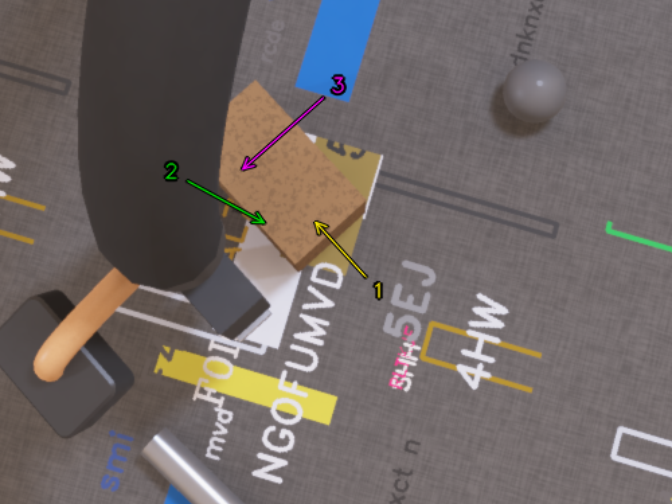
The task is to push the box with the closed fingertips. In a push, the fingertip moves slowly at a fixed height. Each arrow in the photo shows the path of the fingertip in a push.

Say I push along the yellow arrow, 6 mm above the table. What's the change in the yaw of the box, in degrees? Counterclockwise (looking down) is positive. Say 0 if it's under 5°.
0
